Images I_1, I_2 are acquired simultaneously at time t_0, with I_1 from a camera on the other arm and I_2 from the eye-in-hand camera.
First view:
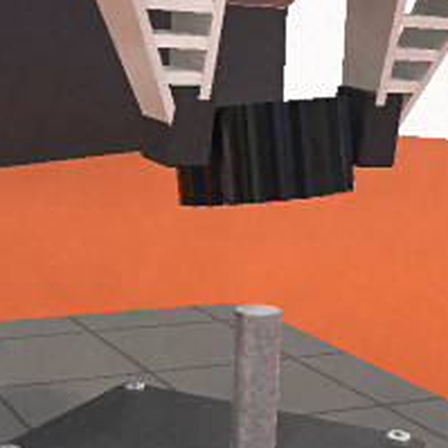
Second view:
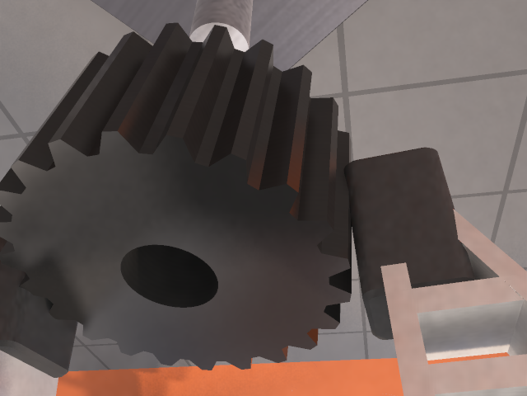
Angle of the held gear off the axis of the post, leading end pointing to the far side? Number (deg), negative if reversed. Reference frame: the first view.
-4

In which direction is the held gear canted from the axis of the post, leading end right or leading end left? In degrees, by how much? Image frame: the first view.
7° right

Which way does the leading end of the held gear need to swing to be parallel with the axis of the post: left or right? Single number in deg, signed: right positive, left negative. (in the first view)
-7
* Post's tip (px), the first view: [258, 309]
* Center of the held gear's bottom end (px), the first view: [266, 196]
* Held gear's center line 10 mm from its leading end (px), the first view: [262, 147]
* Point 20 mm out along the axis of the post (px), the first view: [262, 214]
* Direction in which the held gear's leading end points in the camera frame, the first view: [0.10, 0.99, 0.08]
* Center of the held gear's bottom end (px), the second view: [207, 158]
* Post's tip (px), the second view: [218, 50]
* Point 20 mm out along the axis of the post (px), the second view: [204, 140]
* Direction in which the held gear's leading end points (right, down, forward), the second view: [0.13, -0.68, 0.72]
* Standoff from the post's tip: 23.5 mm
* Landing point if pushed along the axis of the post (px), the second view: [223, 49]
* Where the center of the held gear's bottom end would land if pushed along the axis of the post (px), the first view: [261, 309]
